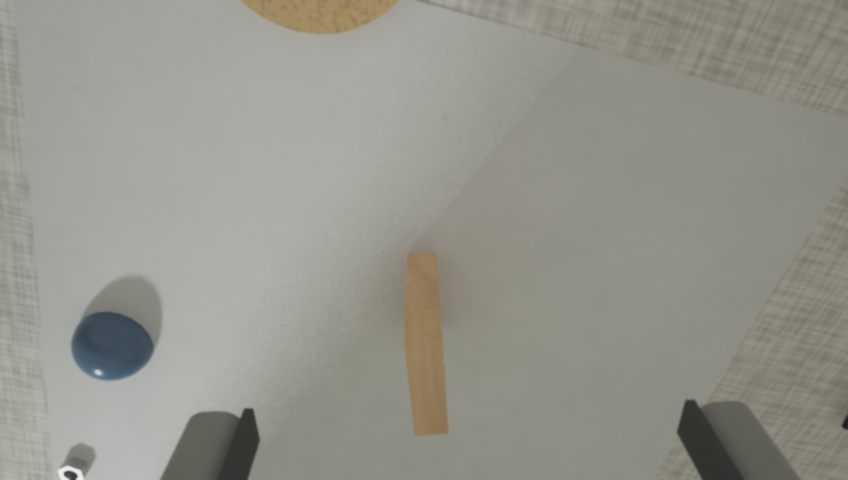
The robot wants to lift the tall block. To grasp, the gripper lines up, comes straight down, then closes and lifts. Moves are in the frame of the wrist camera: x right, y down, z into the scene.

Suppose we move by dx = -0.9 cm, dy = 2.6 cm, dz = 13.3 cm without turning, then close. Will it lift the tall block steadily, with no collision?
No.
